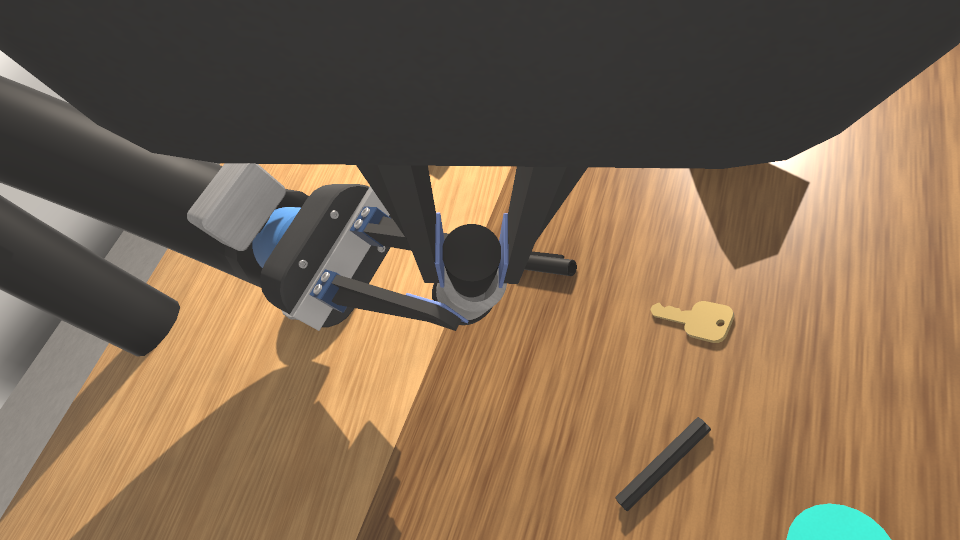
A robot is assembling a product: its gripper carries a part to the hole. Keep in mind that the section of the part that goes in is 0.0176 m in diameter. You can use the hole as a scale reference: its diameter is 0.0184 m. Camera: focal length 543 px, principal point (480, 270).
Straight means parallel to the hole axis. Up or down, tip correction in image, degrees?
Up 3.5°
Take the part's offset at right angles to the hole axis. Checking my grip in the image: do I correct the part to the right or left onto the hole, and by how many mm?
Right, 3 mm
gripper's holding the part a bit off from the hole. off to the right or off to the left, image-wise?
to the left
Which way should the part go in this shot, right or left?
It should go right.
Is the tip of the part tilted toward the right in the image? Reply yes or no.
yes
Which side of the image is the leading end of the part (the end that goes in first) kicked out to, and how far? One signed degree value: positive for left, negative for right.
-7.4°
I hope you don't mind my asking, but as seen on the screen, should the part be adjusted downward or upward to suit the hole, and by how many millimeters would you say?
Upward, 2 mm
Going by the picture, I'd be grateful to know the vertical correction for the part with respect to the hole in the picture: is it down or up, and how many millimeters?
Up, 2 mm
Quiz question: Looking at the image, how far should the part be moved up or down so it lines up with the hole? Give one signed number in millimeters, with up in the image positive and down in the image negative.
+2 mm
